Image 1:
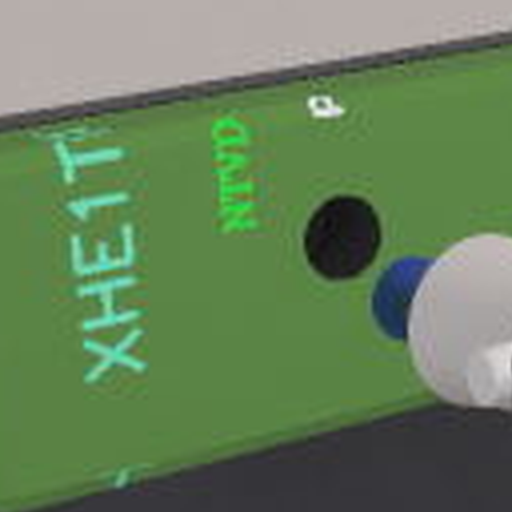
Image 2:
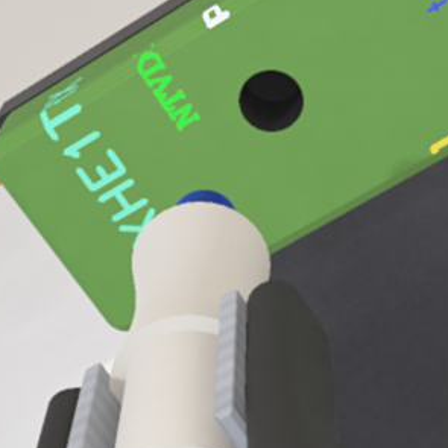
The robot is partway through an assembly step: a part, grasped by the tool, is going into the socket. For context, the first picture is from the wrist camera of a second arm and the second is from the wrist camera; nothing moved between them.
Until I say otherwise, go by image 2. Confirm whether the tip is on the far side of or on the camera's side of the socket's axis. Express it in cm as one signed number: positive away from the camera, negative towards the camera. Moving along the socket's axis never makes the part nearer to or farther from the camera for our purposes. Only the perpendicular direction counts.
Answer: 0.6
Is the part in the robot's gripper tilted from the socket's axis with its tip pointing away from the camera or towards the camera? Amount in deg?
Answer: 0.7 degrees away
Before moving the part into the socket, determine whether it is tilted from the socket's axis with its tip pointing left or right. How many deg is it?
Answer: 2.1 degrees left
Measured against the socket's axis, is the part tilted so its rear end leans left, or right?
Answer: Right
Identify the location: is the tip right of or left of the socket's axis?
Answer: Left
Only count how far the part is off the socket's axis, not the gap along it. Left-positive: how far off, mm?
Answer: 6 mm
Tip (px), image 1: [407, 297]
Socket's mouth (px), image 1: [343, 237]
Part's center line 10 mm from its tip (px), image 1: [464, 314]
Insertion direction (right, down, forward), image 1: [-0.62, -0.03, 0.79]
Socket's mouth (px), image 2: [271, 101]
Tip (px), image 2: [204, 218]
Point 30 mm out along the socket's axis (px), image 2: [264, 185]
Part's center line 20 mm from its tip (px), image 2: [198, 294]
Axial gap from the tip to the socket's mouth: 2.9 cm
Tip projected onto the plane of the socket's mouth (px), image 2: [220, 133]
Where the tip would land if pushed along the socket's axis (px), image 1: [268, 255]
